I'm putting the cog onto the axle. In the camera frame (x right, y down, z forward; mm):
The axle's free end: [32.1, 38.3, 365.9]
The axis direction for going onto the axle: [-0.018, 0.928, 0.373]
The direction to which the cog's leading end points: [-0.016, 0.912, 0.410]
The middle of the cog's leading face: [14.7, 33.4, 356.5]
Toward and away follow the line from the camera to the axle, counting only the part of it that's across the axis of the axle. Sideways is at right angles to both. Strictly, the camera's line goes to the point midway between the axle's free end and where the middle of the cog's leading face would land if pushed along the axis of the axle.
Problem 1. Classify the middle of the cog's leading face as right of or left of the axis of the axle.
left
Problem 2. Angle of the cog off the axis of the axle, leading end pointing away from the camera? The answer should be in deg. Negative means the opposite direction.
2
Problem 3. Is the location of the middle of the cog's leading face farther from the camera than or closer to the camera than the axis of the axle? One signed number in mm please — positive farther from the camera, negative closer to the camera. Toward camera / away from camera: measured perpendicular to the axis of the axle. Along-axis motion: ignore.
-8.3
